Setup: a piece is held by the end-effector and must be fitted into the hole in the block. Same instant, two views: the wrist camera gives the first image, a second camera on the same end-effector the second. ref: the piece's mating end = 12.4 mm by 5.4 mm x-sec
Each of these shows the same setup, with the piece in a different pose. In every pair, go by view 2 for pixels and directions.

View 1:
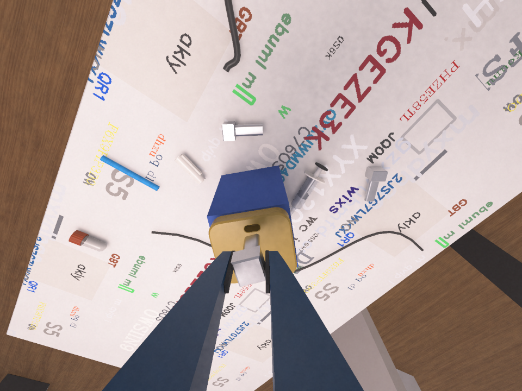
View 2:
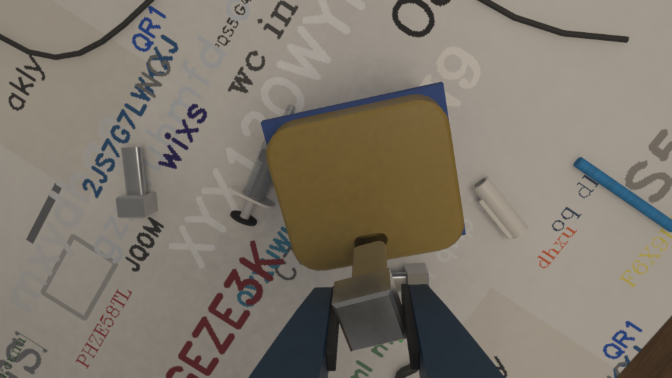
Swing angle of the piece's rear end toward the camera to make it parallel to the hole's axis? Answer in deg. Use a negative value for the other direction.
1
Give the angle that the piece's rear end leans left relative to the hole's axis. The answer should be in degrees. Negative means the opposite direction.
0
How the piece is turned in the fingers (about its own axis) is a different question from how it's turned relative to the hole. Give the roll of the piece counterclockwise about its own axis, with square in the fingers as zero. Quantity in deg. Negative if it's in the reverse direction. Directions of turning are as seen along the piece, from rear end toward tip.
15
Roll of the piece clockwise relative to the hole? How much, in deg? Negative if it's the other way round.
-6
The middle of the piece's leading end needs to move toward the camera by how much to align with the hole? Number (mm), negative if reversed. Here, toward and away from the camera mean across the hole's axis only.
-3
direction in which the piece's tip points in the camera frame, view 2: [0.05, -0.37, 0.93]
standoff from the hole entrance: 11 mm

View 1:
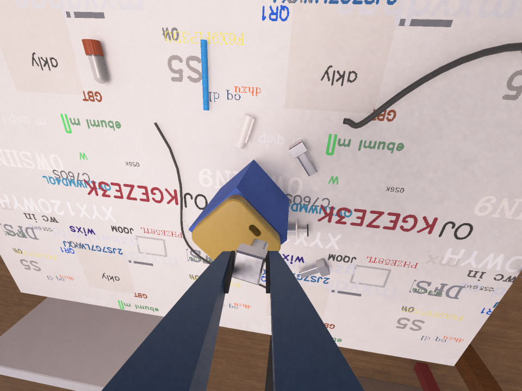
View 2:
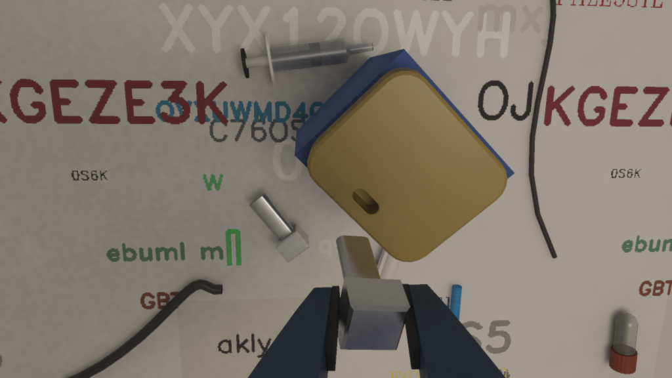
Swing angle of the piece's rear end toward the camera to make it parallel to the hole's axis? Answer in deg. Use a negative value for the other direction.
10
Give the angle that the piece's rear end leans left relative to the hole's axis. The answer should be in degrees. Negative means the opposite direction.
-10
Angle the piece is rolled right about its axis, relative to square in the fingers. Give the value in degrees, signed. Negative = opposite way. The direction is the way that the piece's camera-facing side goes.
13
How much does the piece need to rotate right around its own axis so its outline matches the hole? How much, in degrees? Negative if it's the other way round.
37
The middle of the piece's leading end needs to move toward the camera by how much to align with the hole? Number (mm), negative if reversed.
4
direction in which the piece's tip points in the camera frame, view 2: [-0.13, -0.50, 0.86]
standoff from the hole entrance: 29 mm

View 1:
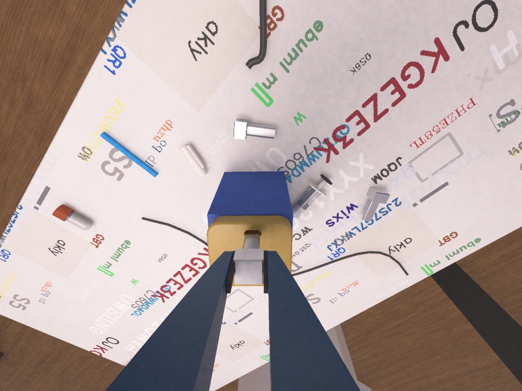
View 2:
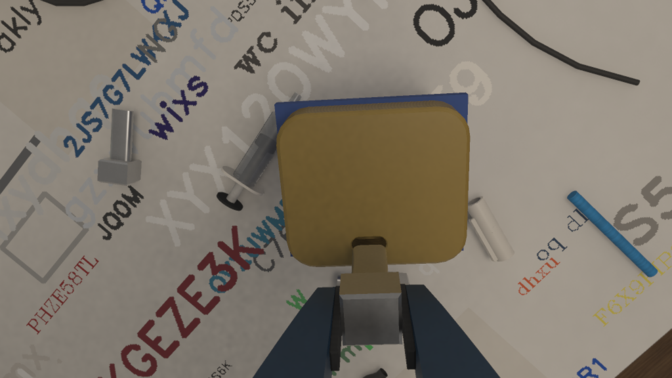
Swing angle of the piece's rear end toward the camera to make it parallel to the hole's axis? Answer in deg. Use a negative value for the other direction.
0
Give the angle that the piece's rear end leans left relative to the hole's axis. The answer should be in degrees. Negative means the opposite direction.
0
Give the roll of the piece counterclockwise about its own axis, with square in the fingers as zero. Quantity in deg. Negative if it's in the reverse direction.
0
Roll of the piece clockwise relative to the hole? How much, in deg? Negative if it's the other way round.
0
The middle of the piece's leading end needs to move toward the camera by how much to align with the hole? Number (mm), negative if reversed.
0
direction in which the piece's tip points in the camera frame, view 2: [0.04, -0.34, 0.94]
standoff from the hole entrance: 5 mm

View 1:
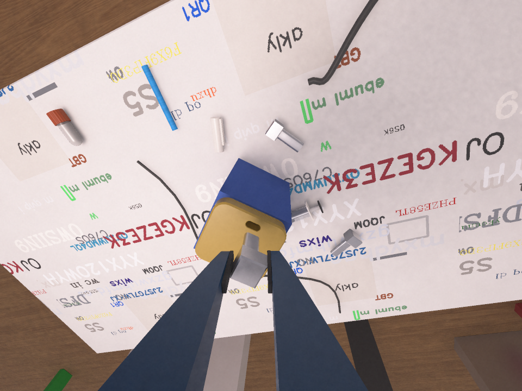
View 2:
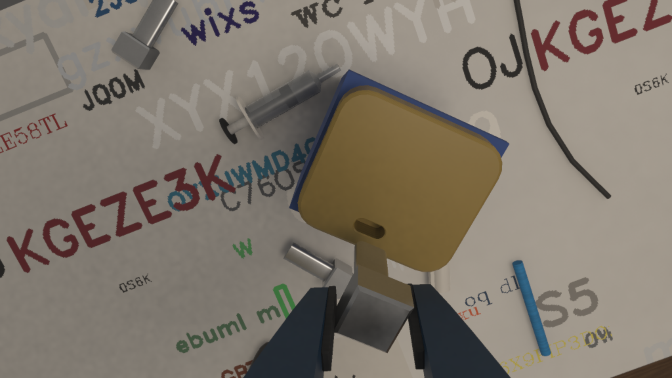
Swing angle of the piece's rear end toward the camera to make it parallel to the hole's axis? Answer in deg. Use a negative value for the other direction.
0
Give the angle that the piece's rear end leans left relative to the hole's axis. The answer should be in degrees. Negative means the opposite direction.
0
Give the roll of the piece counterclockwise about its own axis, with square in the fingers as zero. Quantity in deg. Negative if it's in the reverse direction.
-27
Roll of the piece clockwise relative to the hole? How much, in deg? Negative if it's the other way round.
0
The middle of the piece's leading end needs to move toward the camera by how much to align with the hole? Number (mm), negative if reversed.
0
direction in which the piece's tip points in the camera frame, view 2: [0.04, -0.34, 0.94]
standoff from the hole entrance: 19 mm

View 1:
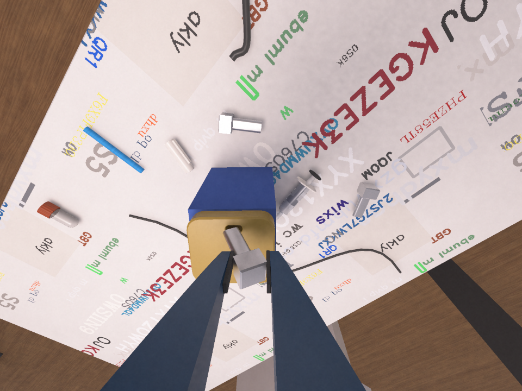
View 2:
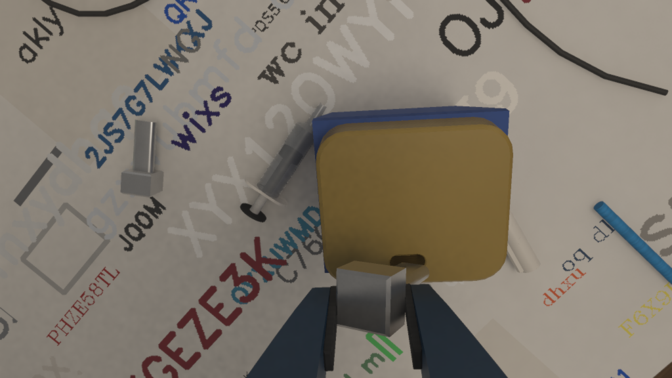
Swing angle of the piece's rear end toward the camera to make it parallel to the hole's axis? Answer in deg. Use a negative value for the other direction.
-21
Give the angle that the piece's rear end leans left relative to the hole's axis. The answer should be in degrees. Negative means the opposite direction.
23
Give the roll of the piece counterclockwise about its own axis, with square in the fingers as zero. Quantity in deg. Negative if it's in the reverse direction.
-4
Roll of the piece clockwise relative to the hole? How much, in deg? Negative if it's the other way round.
0
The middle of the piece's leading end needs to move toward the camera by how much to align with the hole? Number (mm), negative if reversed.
1
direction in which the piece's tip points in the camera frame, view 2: [0.48, -0.06, 0.88]
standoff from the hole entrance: 5 mm
